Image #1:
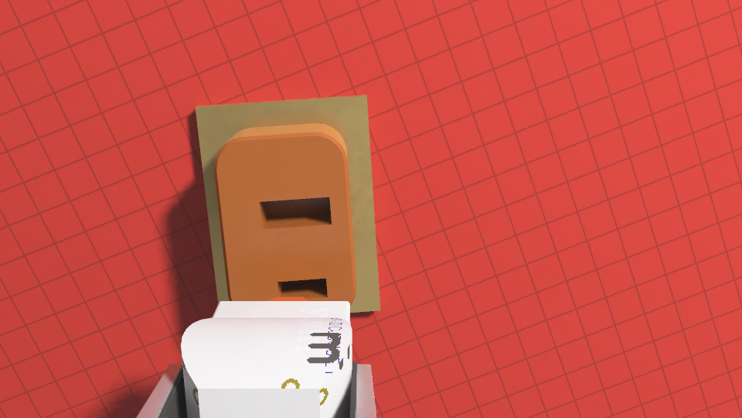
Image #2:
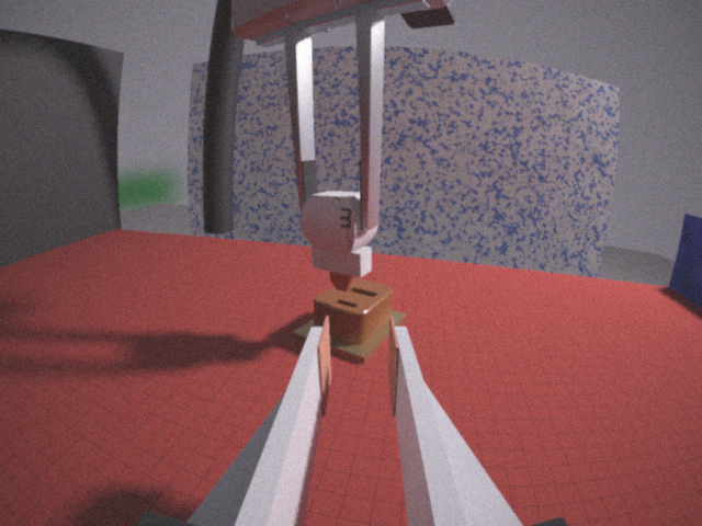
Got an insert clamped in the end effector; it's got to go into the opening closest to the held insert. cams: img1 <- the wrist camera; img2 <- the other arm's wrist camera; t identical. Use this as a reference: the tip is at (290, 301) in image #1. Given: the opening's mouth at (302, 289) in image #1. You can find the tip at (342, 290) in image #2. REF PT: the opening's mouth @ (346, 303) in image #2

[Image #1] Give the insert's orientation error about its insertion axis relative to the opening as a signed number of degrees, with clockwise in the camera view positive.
3°

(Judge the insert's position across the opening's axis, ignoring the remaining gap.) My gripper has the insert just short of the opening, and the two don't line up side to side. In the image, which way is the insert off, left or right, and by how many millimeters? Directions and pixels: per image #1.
Left, 3.1 mm

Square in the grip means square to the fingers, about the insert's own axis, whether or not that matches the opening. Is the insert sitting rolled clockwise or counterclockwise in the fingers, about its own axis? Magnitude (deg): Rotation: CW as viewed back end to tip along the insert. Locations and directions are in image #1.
0°

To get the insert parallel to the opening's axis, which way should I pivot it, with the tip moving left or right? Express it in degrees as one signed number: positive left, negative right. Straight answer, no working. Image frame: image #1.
2

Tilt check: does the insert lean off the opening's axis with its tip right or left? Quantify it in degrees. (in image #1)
right, 2°

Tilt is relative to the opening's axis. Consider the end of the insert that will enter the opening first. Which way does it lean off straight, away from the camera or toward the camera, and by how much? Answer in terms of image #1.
Toward the camera, 5°

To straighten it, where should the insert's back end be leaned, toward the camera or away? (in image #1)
It should be leaned toward the camera.

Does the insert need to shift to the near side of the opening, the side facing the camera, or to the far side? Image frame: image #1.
near
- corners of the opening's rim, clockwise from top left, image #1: (277, 281), (326, 278), (327, 297), (279, 300)
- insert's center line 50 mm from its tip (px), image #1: (268, 391)
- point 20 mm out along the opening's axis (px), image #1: (299, 312)
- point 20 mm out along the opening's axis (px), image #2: (347, 275)
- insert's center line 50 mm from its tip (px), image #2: (339, 215)
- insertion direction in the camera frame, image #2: [-0.05, 0.95, 0.29]
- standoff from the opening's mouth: 9.0 mm
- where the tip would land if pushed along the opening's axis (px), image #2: (341, 302)
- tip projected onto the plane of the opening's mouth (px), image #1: (292, 291)

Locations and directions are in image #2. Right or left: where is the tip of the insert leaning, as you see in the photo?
right
